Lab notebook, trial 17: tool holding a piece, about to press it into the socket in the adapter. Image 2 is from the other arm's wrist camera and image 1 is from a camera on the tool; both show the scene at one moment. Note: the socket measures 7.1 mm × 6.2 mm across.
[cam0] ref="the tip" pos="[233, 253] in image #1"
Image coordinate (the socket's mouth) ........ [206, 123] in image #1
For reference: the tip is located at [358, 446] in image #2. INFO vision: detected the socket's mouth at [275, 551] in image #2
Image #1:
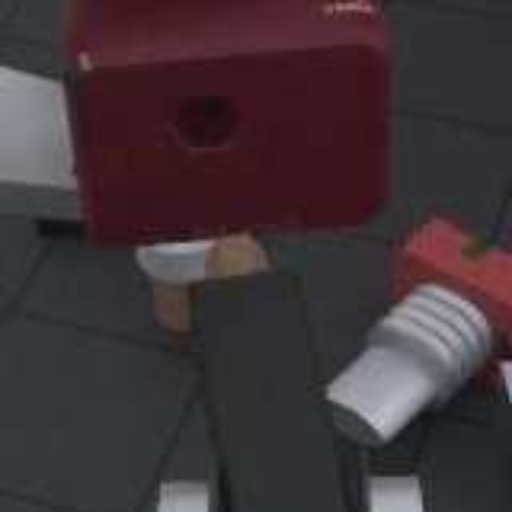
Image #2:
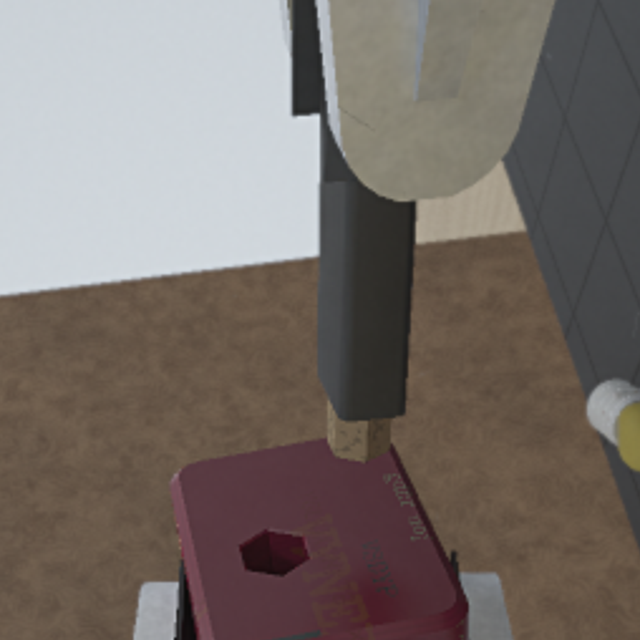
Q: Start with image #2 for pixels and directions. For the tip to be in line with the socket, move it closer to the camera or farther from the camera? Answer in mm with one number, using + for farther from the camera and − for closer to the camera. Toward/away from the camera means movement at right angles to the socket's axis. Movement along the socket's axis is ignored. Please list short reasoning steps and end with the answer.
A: Image #2: tip at [358, 446], socket at [275, 551]
Image #1: tip at [233, 253], socket at [206, 123]
Let g be the gap along the axis, d the offset away from image #2's camera, and s the offset to the right in image #2
s ≈ 8.8 mm
In image #2 it looks 8.9 mm out along the axis: 0.77 g + 0.64 d - 0.03 s = 8.9
In image #1 it looks 1.5 mm across the axis (right is positive): 0.98 d - 0.18 s = 1.5
Solving: g = 9.3 mm, d = 3.1 mm
=> -3.1
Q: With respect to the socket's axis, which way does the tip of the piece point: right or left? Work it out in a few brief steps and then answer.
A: Tip at [358, 446]
20 mm back along its center line: [364, 245]
If it were straight, that would be at [346, 255]
The difference has a component of 19.8 px right
At about 11.79 px/mm, that's 19.8 / 11.79 = 1.7 mm
Its back end leans asin(1.7 / 20) = 5° that way, so its tip points left
=> Left
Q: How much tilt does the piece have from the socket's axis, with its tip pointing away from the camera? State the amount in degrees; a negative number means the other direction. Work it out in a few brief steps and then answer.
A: If it were straight, the piece would be seen about 54° from end-on
It's seen about 60° from end-on
Its back end leans 60 - 54 = 6° farther from the camera, so its tip points closer to the camera
=> -6
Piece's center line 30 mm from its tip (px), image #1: [284, 496]
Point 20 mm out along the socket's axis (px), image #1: [218, 252]
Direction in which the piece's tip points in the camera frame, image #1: [-0.11, -0.76, 0.63]
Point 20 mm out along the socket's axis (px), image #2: [254, 378]
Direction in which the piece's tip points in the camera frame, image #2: [0.03, 0.85, 0.53]
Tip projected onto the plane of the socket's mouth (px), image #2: [362, 524]
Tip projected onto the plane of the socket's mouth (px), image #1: [227, 195]
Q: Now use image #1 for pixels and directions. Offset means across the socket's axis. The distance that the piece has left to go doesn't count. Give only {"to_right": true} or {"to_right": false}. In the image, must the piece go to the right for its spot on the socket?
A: {"to_right": false}
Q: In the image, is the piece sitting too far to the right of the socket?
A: Yes
